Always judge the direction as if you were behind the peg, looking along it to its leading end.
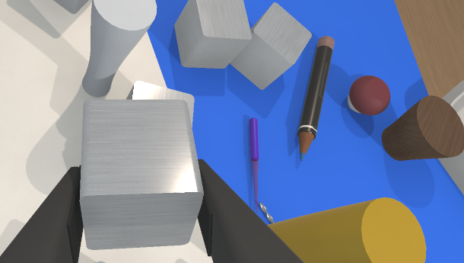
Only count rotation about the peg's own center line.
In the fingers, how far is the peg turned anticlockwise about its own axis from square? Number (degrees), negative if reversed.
-4.3
